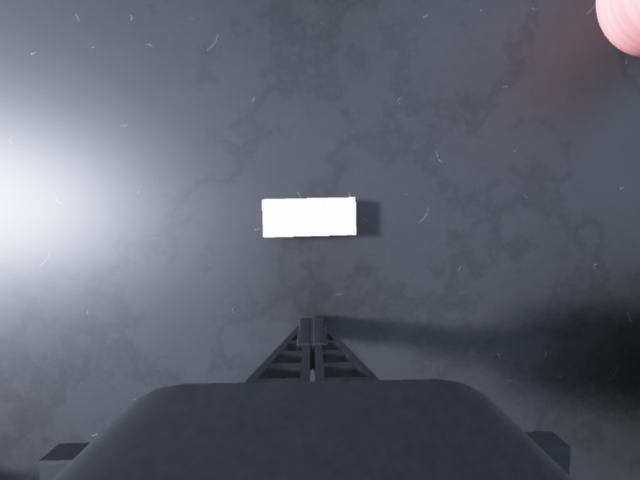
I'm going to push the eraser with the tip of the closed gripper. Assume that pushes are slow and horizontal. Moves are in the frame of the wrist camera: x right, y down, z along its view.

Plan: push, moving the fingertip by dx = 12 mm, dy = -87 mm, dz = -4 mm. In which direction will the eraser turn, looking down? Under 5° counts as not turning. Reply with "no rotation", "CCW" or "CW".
CCW
